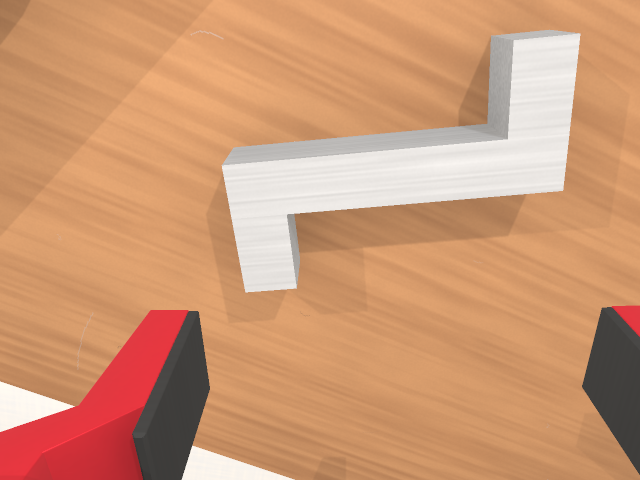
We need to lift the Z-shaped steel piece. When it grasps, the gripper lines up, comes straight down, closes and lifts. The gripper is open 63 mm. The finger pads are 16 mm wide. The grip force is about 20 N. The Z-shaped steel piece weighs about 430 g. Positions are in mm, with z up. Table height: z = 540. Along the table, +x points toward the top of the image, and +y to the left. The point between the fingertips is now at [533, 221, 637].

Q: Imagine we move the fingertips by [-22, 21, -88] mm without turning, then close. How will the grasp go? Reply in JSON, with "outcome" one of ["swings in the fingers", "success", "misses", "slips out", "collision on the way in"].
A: {"outcome": "success"}

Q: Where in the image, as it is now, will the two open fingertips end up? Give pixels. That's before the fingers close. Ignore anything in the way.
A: [207, 241] and [392, 239]
